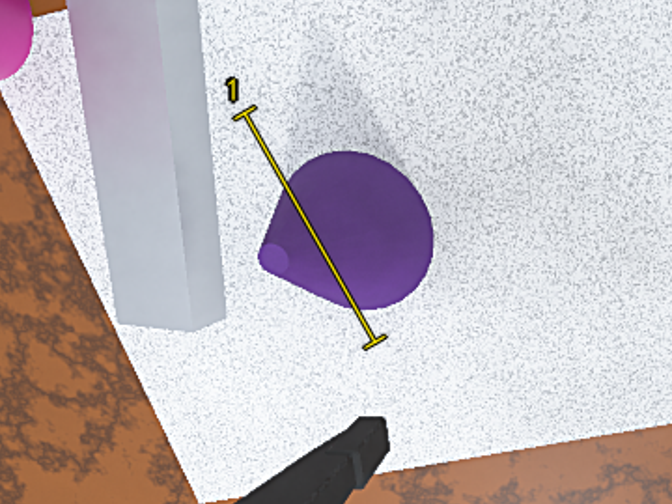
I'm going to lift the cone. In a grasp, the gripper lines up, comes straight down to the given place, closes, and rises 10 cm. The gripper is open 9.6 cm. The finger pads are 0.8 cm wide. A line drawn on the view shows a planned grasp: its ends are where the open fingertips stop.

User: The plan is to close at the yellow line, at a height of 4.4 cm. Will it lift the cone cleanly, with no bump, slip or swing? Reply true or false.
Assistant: true
